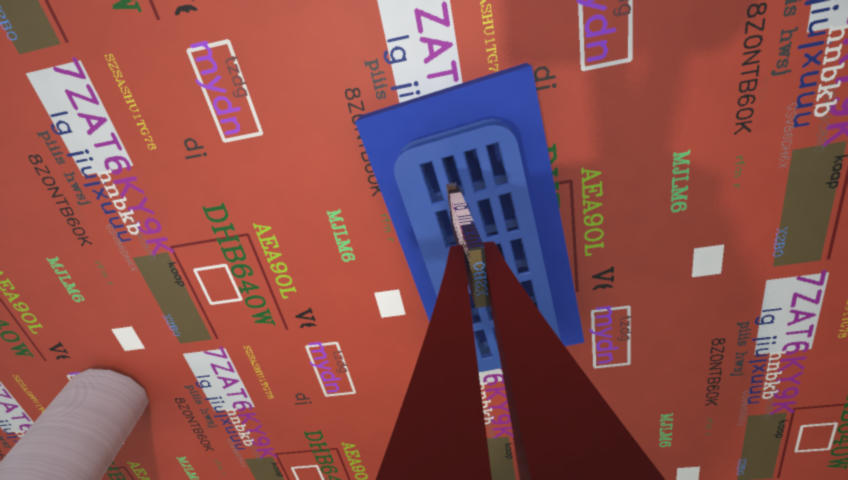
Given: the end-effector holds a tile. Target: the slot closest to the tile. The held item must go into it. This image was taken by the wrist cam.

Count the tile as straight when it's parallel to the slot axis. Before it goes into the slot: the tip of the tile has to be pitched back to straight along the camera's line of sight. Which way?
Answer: Toward the lens
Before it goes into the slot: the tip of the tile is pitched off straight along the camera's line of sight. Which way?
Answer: Away from the lens
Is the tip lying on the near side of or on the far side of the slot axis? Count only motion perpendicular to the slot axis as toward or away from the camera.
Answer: far side
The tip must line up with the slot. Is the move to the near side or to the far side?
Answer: near side
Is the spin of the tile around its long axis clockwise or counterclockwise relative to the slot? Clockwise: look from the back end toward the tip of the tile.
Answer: clockwise
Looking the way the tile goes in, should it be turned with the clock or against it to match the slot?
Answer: Against it
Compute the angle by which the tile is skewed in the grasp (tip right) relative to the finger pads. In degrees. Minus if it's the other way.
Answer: -4
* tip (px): [454, 204]
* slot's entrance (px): [453, 177]
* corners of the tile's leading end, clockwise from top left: [446, 183], [456, 182], [461, 225], [451, 226]
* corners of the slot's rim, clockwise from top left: [442, 159], [453, 155], [464, 195], [453, 198]
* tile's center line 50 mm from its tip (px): [470, 251]
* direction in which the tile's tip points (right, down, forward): [-0.05, -0.39, 0.92]
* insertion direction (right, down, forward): [0.06, -0.44, 0.89]
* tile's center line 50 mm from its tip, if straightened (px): [454, 259]
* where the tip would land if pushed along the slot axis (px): [453, 181]
